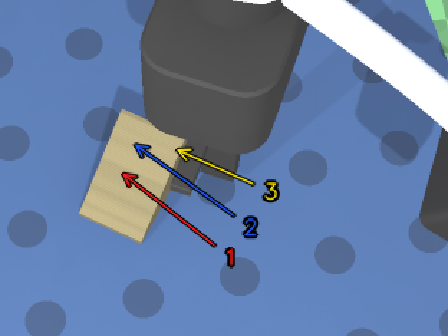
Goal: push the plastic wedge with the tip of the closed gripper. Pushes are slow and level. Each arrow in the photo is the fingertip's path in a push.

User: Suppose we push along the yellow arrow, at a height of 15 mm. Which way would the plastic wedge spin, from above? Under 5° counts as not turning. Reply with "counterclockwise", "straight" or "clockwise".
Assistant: counterclockwise
